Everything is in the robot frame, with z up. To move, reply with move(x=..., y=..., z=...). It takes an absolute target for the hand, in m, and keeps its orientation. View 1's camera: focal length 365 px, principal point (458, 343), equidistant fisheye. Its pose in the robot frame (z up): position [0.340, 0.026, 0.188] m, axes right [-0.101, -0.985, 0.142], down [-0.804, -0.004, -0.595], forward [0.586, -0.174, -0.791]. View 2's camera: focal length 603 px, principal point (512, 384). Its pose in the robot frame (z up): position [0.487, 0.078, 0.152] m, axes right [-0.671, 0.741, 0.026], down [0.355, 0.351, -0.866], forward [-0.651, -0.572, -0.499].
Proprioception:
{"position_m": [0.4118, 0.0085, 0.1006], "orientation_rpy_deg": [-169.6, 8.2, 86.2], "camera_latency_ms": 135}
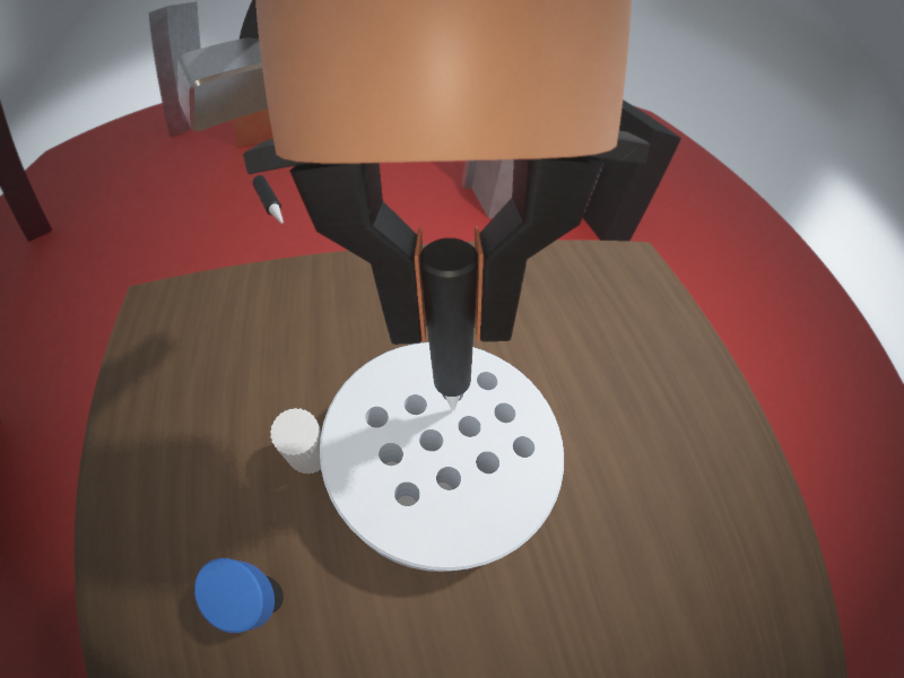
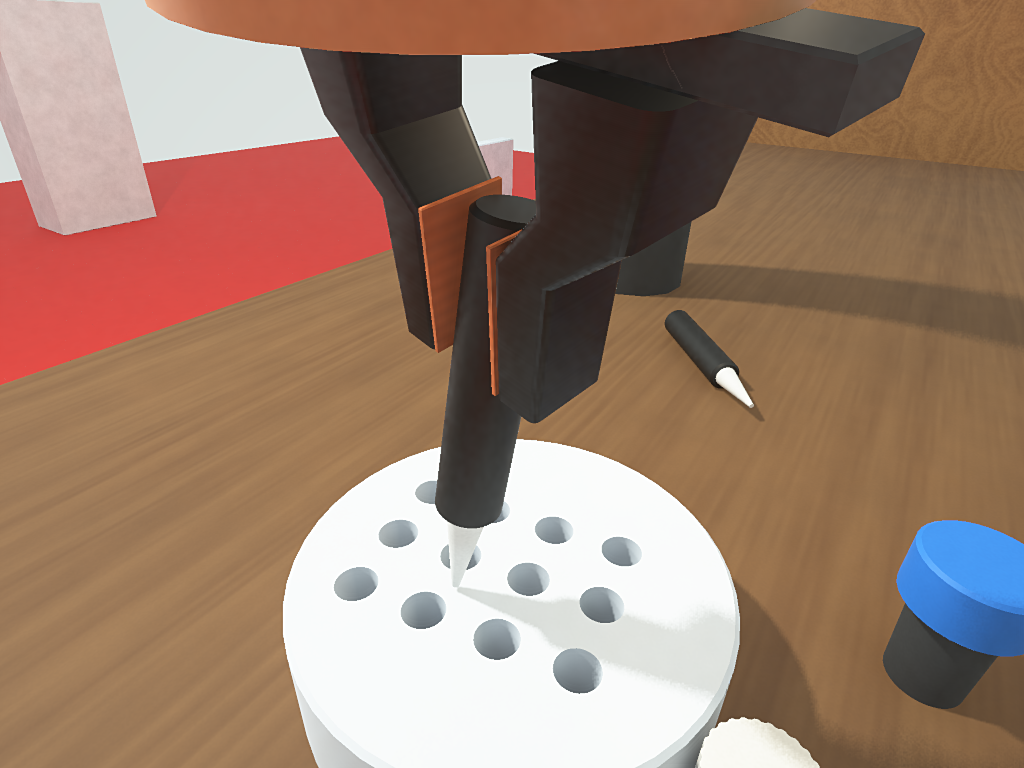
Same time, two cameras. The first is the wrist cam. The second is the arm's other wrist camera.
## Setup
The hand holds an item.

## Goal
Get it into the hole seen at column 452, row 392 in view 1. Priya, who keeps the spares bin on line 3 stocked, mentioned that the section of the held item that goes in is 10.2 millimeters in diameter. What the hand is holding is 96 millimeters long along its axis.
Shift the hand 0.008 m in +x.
move(x=0.4198, y=0.0085, z=0.1006)

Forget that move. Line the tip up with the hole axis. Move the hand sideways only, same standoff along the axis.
move(x=0.4216, y=0.0076, z=0.1006)
